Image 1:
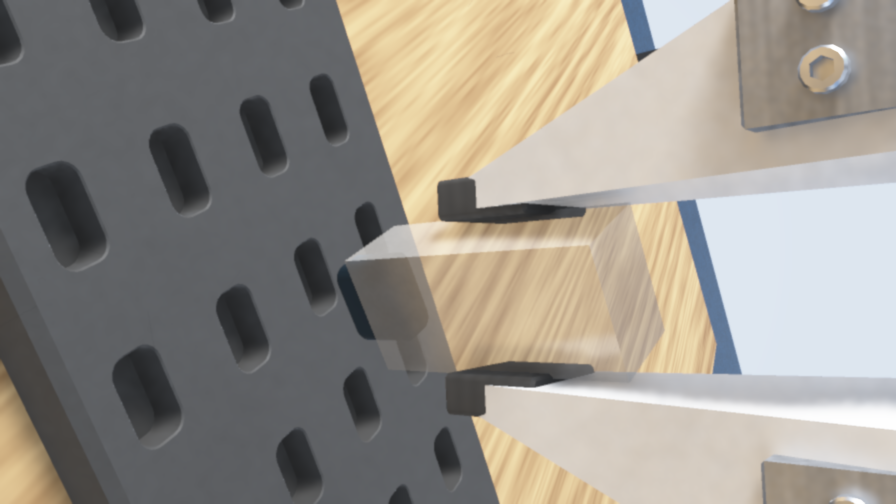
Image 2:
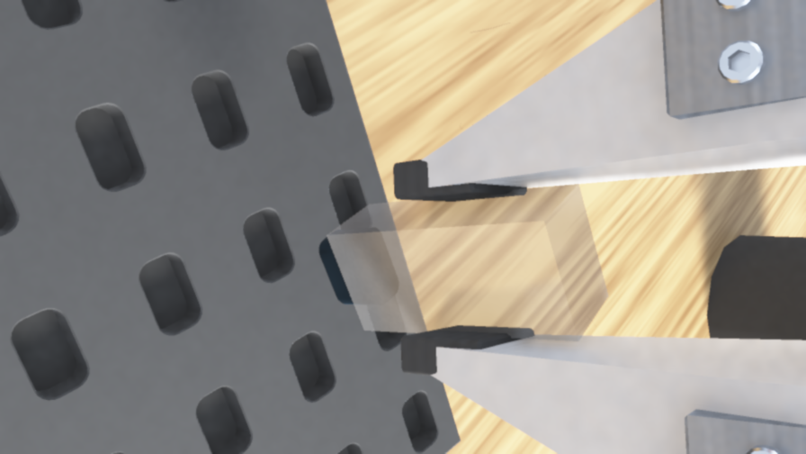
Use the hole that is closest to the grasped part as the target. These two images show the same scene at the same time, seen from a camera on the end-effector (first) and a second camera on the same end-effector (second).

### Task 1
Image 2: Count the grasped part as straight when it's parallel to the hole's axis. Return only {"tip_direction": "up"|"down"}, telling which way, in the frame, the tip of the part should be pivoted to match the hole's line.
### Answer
{"tip_direction": "up"}
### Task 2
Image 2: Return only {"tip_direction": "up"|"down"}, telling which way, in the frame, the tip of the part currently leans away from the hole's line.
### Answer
{"tip_direction": "down"}
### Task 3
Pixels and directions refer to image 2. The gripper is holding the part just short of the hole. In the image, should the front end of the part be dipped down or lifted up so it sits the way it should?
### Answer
up
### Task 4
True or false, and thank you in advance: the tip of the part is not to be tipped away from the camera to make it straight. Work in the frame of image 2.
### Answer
False
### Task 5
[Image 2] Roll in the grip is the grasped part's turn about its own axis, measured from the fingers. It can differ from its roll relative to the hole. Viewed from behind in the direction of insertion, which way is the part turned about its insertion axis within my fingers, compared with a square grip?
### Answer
Anticlockwise
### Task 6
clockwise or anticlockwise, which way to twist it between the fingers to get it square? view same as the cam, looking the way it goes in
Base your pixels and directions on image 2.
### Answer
clockwise
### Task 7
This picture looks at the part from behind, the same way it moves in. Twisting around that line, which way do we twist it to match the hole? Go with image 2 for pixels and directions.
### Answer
Clockwise.
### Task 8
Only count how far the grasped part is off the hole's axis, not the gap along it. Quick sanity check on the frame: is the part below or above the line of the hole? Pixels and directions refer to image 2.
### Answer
Below
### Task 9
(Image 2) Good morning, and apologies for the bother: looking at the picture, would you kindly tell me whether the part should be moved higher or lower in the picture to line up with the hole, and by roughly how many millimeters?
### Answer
Higher, by 3.1 mm
